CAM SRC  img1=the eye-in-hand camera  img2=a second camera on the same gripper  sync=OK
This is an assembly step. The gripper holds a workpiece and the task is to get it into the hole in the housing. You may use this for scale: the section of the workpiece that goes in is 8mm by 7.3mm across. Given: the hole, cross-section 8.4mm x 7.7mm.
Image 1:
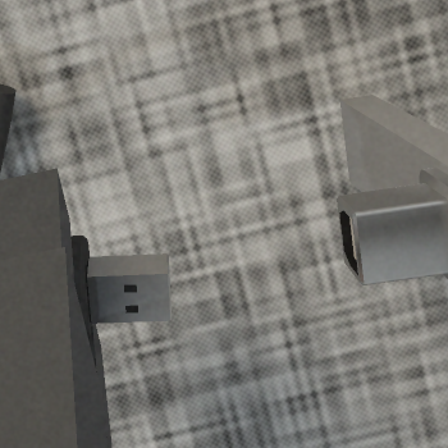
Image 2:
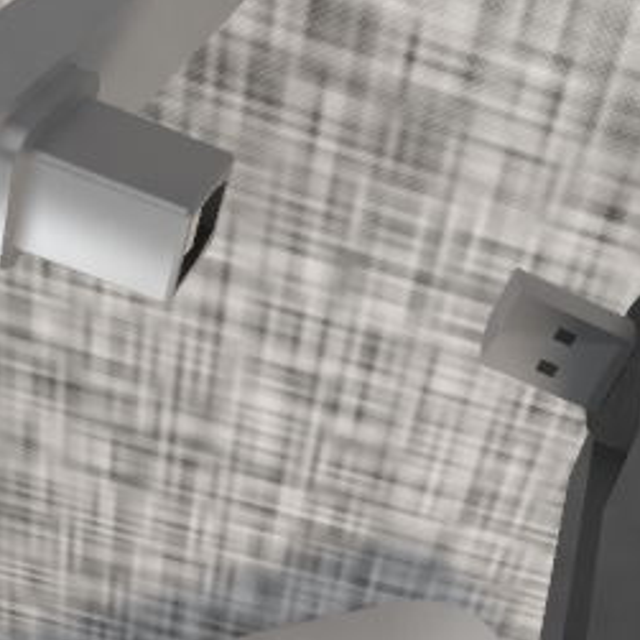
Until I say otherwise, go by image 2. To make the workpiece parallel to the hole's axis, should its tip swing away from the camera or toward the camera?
Away

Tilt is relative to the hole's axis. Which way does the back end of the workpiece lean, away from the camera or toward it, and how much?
Away from the camera, 5 degrees.

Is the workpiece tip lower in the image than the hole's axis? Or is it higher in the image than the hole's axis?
Higher

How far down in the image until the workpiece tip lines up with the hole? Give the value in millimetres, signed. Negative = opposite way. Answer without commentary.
3.1

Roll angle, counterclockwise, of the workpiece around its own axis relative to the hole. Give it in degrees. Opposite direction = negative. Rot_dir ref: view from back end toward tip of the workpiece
-14

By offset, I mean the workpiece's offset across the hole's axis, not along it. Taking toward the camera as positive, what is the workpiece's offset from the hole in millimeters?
1.2 mm

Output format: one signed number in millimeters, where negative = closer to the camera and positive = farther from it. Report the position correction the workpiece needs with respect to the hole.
1.2
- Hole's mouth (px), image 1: [348, 239]
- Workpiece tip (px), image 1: [170, 283]
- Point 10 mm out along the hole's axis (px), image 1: [278, 249]
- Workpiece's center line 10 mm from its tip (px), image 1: [102, 285]
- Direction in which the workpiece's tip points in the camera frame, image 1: [1.00, -0.05, -0.08]
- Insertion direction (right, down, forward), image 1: [0.99, -0.15, -0.05]
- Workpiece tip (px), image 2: [500, 308]
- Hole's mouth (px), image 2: [202, 229]
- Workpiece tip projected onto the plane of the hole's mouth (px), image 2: [214, 195]
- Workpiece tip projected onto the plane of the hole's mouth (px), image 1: [348, 257]
